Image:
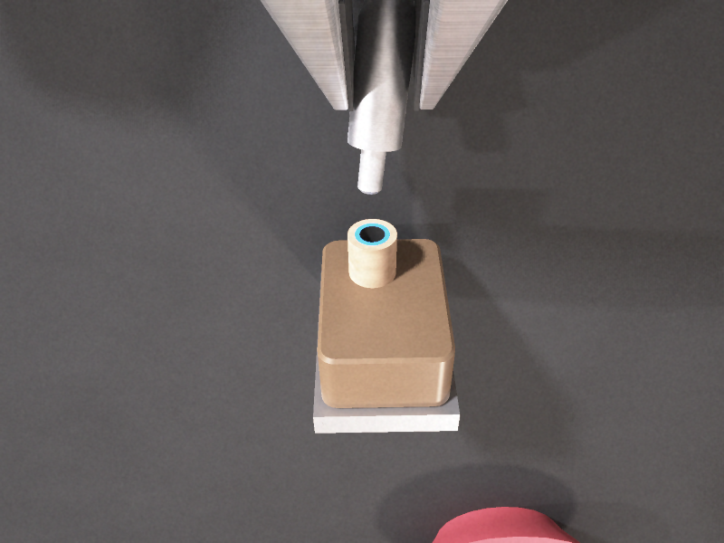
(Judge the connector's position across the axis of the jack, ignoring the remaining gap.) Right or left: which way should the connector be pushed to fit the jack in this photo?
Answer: It should be pushed to the right.
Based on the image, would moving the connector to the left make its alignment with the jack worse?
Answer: Yes
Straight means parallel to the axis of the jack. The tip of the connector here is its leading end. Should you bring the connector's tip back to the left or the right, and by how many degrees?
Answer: The right, 6.3°
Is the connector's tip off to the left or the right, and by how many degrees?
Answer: The left, 6.3°
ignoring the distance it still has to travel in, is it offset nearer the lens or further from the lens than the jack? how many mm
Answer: further from the lens, 2.2 mm
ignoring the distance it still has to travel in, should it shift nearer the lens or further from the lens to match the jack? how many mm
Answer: nearer the lens, 2.2 mm
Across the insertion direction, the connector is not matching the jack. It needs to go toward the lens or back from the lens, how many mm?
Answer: Toward the lens, 2.2 mm.
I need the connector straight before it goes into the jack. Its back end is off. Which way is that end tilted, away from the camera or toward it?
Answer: Away from the camera.
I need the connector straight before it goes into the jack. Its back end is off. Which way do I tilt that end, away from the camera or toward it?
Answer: Toward the camera.
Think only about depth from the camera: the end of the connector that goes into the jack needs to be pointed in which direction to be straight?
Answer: Away from the camera
